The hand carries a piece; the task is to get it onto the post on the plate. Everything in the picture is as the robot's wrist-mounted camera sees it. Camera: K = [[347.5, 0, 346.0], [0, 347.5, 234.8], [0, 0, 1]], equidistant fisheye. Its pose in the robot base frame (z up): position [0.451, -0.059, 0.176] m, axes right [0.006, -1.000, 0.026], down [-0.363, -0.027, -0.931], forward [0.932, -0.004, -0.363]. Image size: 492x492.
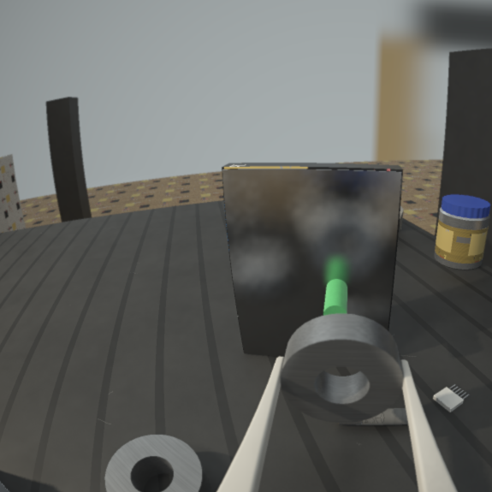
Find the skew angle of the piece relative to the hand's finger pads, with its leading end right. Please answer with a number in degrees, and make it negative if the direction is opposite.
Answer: 0
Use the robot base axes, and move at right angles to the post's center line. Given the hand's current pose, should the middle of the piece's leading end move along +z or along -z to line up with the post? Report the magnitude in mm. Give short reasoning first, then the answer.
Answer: Move right ≈ -4.6 mm, along [0.00, -1.00, -0.02]
Move farther from the camera ≈ 0.3 mm, along [0.00, 0.02, -1.00]
z: -4.6 × -0.02 + 0.3 × -1.0 = -0.2 mm
So: -z, 0.2 mm
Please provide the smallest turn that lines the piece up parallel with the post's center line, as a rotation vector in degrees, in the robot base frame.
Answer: [0, 0, 0]
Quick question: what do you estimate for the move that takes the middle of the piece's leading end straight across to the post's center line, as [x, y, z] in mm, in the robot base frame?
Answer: [0.0, 4.6, -0.2]
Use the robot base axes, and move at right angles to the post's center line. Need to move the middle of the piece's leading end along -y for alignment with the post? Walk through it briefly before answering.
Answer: Move right ≈ -4.6 mm, along [0.00, -1.00, -0.02]
Move farther from the camera ≈ 0.3 mm, along [0.00, 0.02, -1.00]
y: -4.6 × -1.0 + 0.3 × 0.02 = 4.6 mm
So: No
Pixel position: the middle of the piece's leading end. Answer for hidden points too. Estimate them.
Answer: (342, 358)
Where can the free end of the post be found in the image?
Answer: (335, 315)
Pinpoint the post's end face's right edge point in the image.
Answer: (347, 315)
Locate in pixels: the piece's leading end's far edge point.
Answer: (340, 395)
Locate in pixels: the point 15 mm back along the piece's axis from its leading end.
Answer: (341, 380)
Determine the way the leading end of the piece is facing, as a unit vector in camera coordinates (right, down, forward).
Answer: [0.00, -0.36, 0.93]
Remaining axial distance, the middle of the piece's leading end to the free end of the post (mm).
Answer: 37.7 mm
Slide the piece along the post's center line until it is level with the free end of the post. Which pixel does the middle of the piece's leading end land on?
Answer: (343, 315)
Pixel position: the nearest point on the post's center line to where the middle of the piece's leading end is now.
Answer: (332, 358)
